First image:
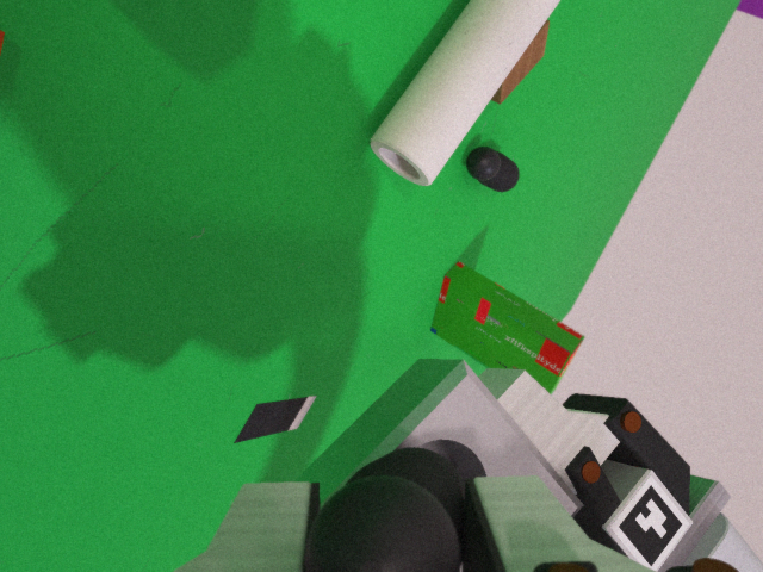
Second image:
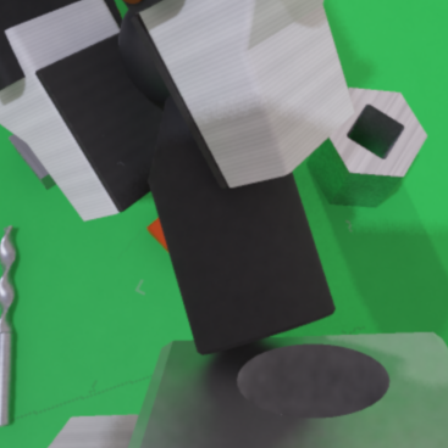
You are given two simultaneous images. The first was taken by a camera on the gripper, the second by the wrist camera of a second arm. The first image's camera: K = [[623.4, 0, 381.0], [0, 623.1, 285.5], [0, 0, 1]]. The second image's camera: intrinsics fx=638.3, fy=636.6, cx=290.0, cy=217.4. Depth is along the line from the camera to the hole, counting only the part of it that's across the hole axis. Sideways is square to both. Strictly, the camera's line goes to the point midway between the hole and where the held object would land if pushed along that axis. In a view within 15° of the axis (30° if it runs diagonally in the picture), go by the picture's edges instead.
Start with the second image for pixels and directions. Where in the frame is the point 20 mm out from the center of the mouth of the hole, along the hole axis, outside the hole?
(312, 229)
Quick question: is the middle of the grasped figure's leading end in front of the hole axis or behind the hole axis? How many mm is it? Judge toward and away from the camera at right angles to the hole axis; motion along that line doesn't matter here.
4.3 mm behind
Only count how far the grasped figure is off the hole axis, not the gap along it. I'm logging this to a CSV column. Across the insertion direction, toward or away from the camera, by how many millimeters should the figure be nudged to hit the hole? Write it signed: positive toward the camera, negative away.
4.3
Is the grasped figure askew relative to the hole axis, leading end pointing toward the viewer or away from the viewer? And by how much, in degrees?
21.3° toward
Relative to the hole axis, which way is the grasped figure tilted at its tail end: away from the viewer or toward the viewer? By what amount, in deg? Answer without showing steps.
21.3° away
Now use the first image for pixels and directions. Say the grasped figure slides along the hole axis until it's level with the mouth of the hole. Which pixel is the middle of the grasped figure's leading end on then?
(405, 497)
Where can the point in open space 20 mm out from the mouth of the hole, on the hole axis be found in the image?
(492, 518)
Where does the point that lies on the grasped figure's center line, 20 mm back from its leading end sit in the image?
(402, 522)
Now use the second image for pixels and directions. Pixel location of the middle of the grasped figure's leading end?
(268, 333)
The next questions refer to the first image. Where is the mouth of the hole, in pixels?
(441, 492)
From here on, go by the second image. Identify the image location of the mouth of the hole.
(313, 376)
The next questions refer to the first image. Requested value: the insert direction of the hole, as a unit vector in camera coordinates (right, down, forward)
[-0.32, 0.11, 0.94]
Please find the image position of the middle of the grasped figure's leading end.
(414, 502)
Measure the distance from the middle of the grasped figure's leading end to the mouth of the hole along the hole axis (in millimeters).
4.2
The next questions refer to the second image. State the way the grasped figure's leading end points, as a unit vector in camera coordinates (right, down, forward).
[0.30, 0.95, -0.12]
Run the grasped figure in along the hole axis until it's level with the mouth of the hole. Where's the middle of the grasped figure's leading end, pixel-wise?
(268, 362)
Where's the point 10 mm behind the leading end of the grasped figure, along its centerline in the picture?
(246, 263)
